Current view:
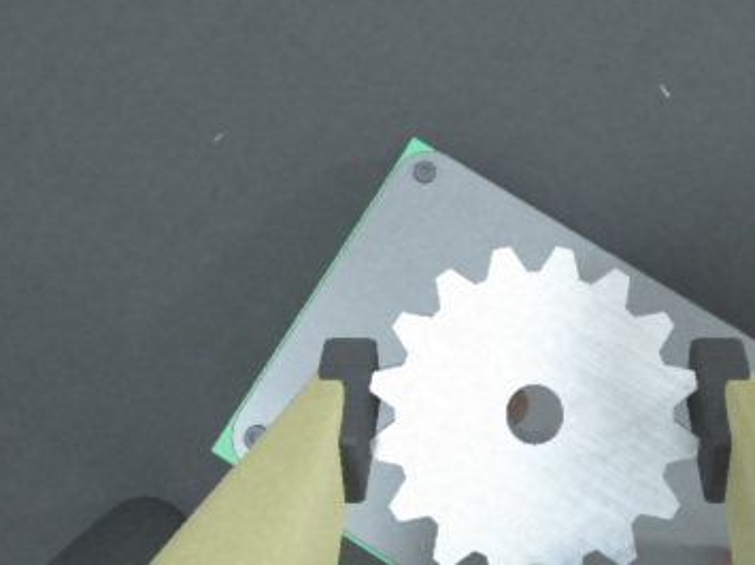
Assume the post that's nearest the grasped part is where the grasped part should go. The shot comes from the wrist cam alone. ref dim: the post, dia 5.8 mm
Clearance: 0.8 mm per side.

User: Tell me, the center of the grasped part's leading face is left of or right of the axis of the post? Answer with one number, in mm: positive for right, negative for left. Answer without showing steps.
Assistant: +3.0
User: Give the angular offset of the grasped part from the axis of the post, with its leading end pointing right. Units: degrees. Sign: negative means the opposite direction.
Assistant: +6
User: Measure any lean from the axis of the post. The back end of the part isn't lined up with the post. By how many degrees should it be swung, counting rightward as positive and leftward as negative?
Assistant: +6°
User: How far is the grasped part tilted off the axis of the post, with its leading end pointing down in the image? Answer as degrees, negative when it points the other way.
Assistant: -6
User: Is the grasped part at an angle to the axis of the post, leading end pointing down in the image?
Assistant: No
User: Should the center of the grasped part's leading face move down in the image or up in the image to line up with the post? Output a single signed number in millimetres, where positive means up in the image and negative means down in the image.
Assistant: -0.1
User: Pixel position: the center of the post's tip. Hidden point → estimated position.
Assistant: (507, 404)
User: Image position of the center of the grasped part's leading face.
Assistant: (533, 403)
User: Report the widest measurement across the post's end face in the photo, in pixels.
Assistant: 44 px
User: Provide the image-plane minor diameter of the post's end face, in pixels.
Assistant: 41 px
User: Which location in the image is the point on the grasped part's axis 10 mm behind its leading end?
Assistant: (534, 412)
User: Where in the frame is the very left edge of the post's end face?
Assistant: (487, 404)
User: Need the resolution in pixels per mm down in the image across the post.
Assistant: 7.7
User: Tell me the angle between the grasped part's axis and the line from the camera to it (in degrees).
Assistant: 6 degrees
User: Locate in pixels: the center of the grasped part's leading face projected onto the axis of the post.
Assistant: (510, 404)
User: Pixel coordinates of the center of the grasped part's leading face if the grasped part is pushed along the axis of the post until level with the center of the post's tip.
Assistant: (529, 403)
